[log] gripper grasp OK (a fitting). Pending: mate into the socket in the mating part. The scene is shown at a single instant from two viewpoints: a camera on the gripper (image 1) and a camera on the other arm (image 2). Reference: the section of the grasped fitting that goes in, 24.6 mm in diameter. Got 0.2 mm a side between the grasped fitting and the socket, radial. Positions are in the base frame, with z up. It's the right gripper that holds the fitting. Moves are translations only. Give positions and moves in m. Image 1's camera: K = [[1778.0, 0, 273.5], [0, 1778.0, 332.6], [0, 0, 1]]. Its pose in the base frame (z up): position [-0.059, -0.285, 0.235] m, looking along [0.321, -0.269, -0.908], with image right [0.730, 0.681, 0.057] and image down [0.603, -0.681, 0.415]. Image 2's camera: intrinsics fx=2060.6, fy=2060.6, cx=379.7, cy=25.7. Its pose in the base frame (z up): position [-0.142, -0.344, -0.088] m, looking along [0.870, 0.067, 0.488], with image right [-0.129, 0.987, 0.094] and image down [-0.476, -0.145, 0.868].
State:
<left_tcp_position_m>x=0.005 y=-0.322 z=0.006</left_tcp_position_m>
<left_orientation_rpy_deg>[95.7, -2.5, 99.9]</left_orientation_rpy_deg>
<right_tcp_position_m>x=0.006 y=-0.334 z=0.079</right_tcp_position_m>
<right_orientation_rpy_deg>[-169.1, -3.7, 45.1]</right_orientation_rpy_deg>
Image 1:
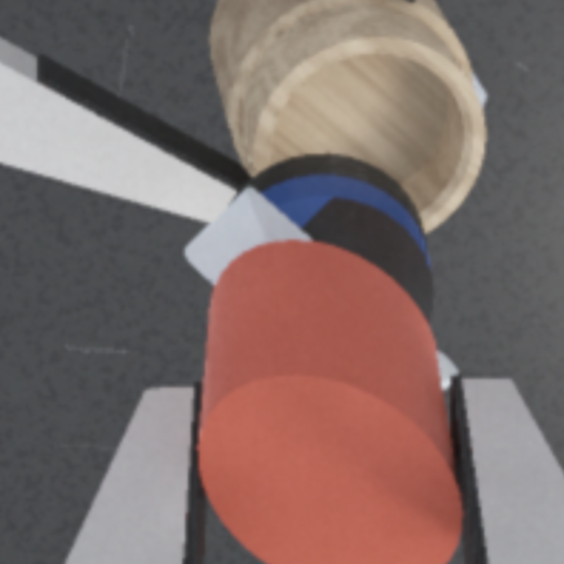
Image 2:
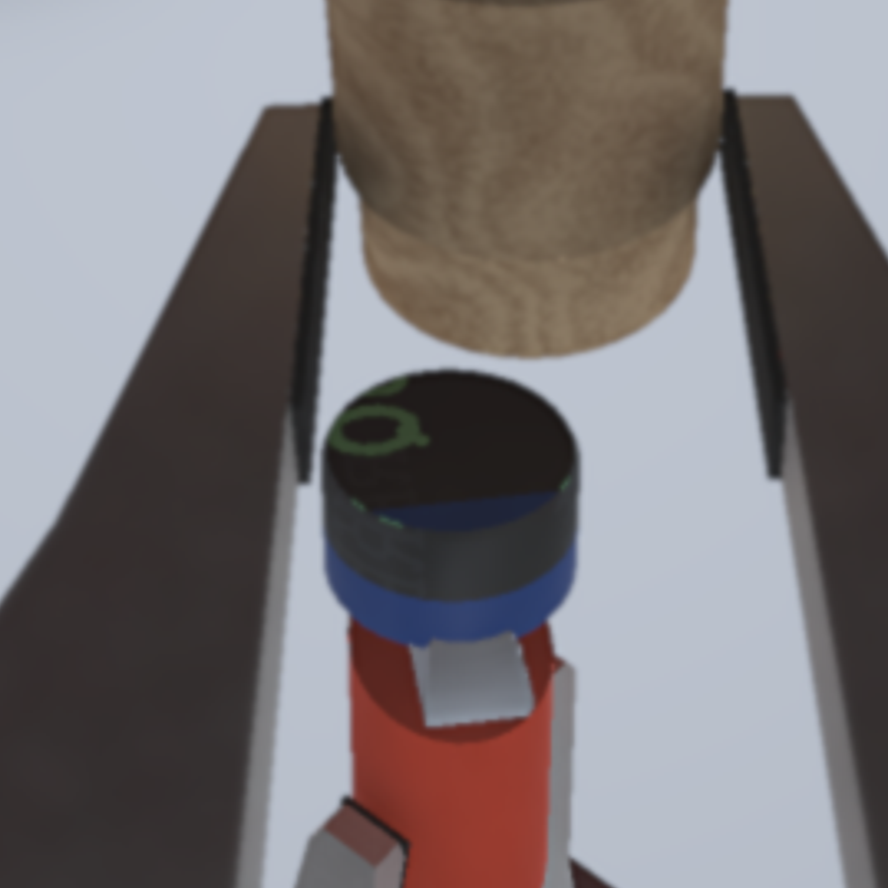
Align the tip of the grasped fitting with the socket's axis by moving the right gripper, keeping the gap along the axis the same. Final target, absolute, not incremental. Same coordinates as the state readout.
x=0.011 y=-0.325 z=0.079
